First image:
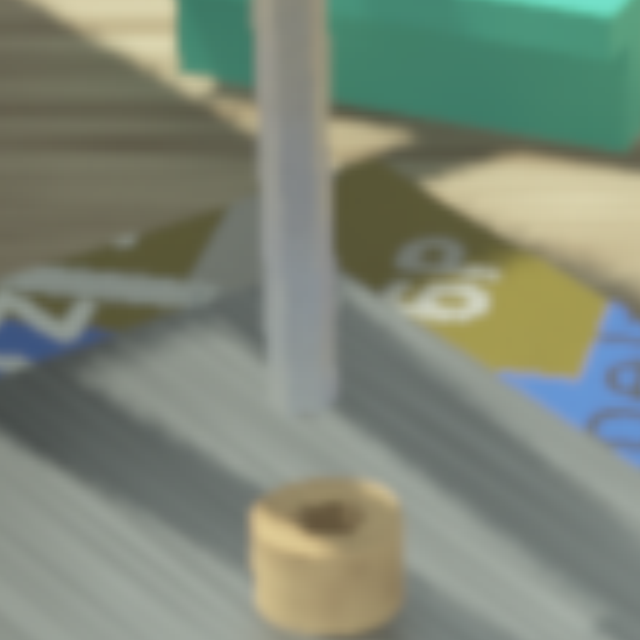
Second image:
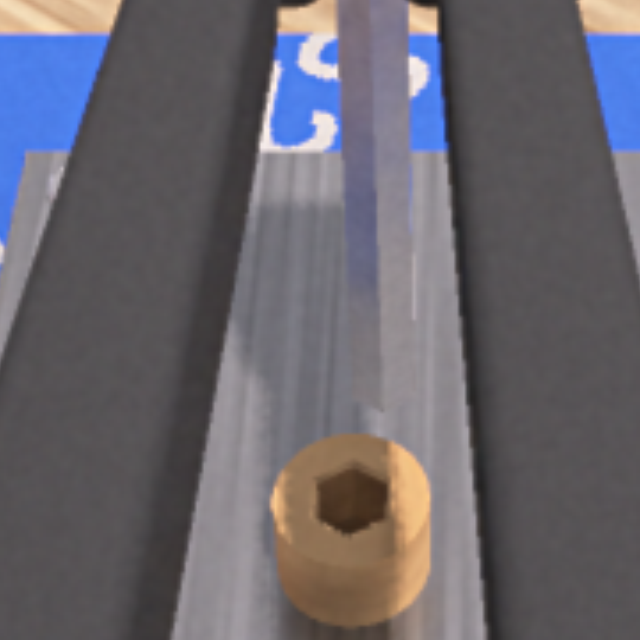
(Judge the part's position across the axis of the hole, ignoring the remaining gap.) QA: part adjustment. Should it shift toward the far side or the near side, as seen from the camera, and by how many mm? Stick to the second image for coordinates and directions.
Near side, 0.8 mm
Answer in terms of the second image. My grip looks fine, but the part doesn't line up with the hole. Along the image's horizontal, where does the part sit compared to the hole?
To the right of it.
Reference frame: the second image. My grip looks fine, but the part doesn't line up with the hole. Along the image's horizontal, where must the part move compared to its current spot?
To the left of it.
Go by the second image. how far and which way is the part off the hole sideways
2.5 mm right
